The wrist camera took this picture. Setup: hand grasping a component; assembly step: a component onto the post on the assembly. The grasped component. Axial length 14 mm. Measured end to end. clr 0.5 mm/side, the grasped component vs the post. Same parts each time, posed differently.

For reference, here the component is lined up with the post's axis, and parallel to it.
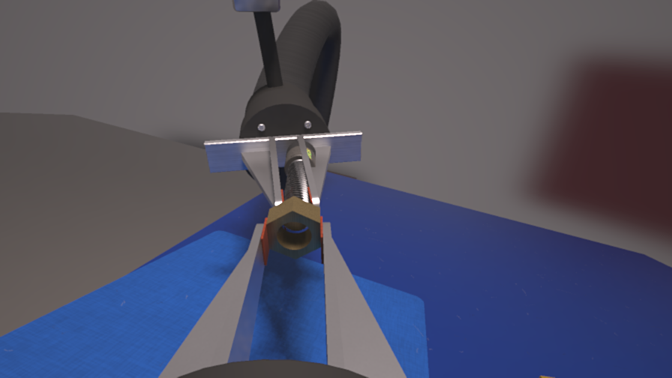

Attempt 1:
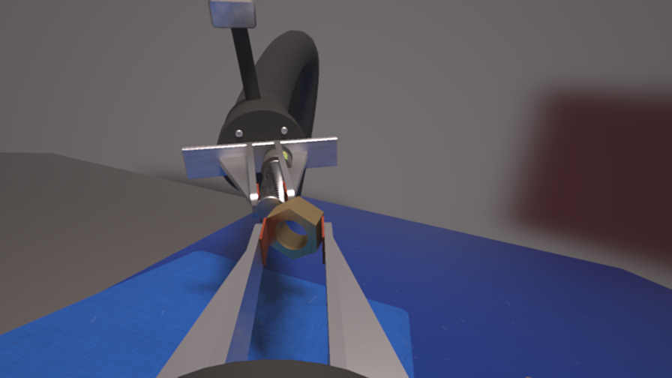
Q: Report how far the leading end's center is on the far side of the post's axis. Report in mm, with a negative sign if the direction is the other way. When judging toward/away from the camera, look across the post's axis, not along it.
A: 2.2
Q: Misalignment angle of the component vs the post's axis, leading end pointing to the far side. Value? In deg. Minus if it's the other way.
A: -4
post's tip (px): (270, 210)
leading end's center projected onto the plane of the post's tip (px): (300, 215)
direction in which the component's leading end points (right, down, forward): [0.26, -0.42, 0.87]
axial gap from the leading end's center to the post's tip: 6.4 mm

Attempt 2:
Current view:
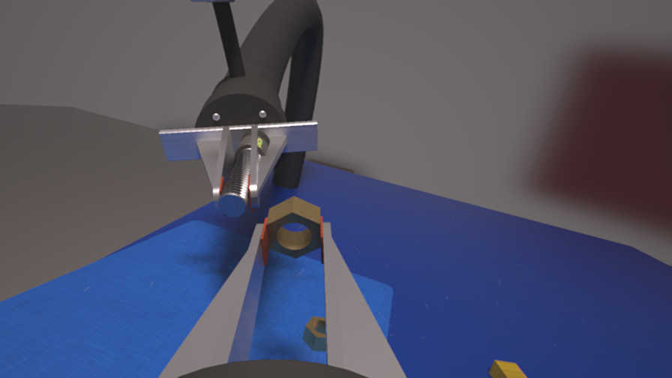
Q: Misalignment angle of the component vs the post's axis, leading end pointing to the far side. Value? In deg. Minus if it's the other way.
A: -2
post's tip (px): (232, 205)
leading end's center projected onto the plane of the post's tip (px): (296, 208)
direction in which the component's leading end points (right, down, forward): [-0.03, -0.54, 0.84]
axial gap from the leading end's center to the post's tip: 9.8 mm

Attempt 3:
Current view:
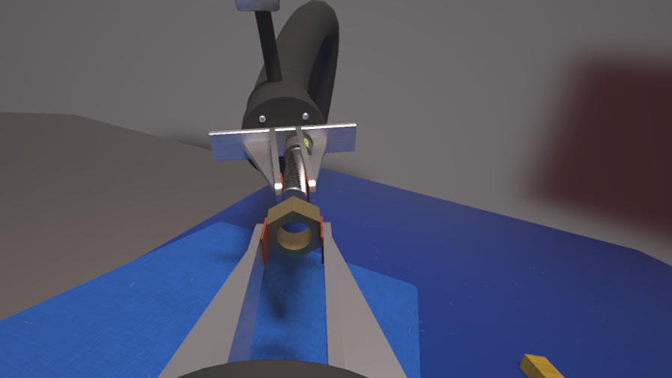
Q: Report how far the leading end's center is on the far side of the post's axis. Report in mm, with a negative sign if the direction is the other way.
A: -0.2
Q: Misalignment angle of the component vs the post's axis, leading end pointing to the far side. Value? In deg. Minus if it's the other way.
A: 1
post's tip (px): (293, 199)
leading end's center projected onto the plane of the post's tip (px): (296, 199)
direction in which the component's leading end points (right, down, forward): [-0.08, -0.49, 0.87]
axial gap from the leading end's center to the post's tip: 20.3 mm
